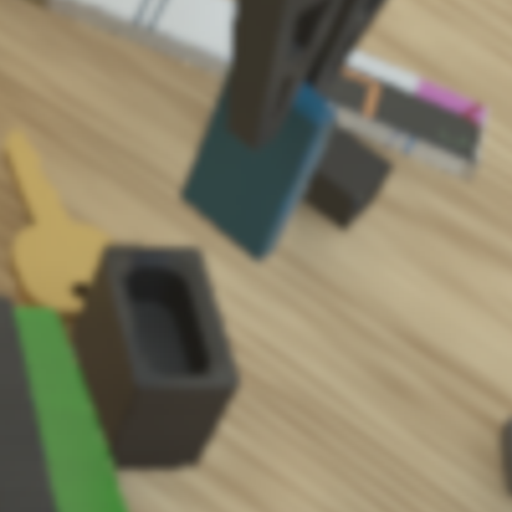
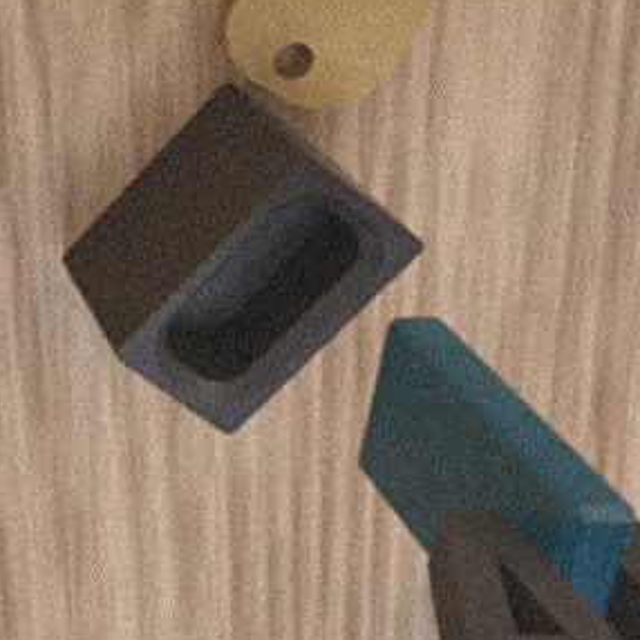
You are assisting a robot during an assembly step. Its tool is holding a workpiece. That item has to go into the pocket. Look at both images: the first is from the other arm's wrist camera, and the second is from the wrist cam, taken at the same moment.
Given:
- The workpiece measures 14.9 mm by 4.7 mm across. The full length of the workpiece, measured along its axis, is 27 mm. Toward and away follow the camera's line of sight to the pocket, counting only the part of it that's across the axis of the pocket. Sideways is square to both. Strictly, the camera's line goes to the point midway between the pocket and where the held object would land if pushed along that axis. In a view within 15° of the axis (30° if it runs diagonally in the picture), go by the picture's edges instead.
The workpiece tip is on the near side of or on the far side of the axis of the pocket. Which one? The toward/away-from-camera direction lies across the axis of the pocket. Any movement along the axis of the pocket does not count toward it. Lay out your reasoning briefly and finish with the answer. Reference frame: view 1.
View 1: leading end at (224, 226), pocket at (171, 313)
View 2: leading end at (395, 390), pocket at (267, 302)
Let g be the gap along the axis, d the offset away from view 1's camera, and s the offset to the right in view 1
s ≈ 2.0 mm
In view 1 it looks 13.7 mm out along the axis: 0.69 g + 0.72 d = 13.7
In view 2 it looks 3.5 mm across the axis (right is positive): 0.95 d - 0.32 s = 3.5
Solving: g = 15.3 mm, d = 4.4 mm
=> Far side

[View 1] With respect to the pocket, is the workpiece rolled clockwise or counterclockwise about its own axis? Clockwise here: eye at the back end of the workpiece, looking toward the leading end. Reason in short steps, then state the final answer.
Across its leading end, its midline runs from (189, 197) to (260, 257)
Matched to the pocket, that would run from (213, 191) to (236, 263)
So it's rolled about 36° counterclockwise
=> Counterclockwise
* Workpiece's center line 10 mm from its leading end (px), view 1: (247, 175)
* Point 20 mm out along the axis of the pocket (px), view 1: (212, 216)
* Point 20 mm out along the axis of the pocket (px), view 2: (364, 420)
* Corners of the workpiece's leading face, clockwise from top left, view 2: (393, 321), (429, 321), (397, 456), (363, 456)
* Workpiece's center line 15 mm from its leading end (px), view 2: (489, 497)
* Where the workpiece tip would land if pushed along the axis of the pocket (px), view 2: (319, 303)
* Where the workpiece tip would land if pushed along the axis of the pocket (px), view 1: (192, 299)
